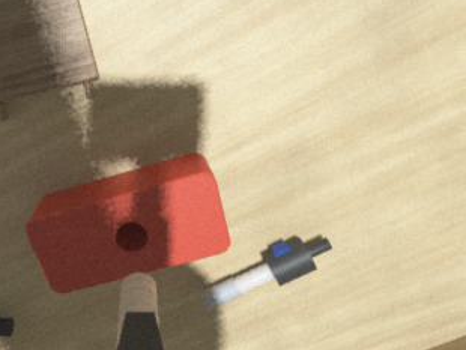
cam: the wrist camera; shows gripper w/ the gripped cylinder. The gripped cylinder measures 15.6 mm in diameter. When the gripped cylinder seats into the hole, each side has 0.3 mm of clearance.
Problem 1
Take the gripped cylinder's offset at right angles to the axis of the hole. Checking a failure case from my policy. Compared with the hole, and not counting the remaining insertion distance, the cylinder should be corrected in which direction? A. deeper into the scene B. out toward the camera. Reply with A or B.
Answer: B
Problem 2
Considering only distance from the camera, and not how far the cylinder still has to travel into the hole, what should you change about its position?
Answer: Move it closer to the camera
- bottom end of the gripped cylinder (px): (138, 288)
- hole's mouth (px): (131, 238)
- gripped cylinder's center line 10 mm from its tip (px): (138, 300)
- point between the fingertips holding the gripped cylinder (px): (140, 343)
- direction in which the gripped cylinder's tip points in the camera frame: [0.00, -0.39, 0.92]
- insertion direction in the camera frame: [0.00, -0.42, 0.91]
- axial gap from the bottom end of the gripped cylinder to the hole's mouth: 29.7 mm
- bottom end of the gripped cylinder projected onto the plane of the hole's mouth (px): (138, 255)
